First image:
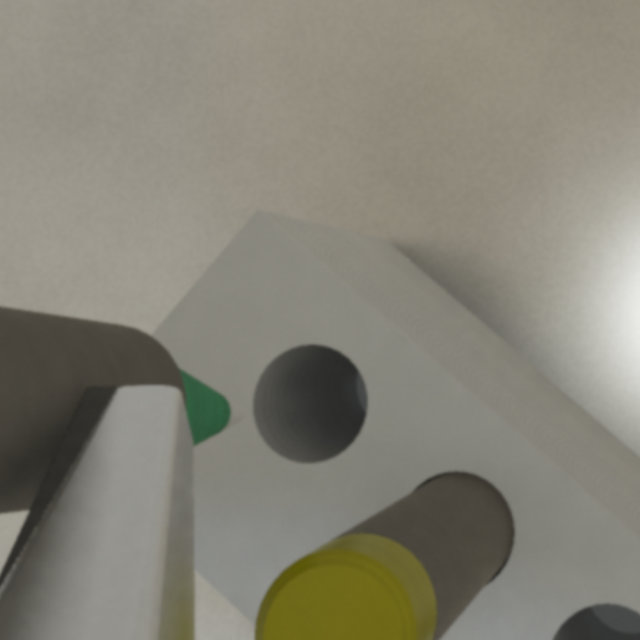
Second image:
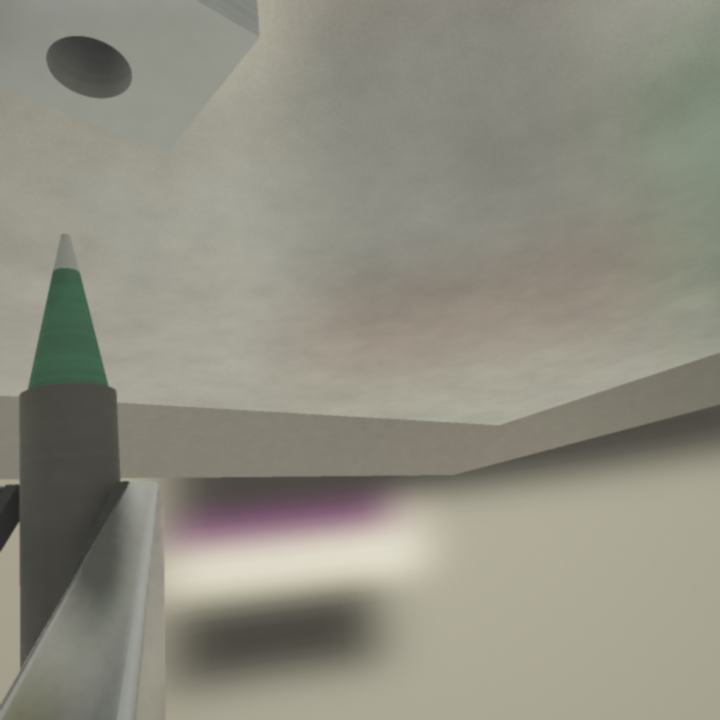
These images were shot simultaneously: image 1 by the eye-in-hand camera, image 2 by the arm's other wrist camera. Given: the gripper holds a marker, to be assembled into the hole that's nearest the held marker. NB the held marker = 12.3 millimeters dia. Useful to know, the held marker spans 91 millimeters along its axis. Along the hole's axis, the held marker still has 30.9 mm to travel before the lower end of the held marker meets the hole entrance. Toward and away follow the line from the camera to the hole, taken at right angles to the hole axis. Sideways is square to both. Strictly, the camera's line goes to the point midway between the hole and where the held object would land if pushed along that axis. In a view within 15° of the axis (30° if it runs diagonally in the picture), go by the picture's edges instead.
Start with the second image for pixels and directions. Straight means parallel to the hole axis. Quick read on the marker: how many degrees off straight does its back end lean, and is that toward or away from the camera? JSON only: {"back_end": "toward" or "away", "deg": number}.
{"back_end": "away", "deg": 3}

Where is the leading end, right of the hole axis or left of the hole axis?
Left

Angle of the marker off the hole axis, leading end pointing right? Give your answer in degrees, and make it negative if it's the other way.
-4

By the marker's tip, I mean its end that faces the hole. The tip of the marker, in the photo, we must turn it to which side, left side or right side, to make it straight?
right

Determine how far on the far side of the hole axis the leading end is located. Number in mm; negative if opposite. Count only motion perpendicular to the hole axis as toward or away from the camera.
2
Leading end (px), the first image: [238, 414]
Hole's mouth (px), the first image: [310, 403]
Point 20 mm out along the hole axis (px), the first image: [248, 417]
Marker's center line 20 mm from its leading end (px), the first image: [133, 412]
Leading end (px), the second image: [65, 235]
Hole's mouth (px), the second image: [90, 69]
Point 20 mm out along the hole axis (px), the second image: [85, 169]
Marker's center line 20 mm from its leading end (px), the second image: [68, 362]
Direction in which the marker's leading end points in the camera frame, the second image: [-0.15, -0.96, 0.25]
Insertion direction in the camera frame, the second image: [-0.11, -0.94, 0.33]
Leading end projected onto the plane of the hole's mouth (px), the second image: [75, 75]
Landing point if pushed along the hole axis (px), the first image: [336, 393]

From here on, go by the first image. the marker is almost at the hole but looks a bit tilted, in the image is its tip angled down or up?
its tip is angled down.
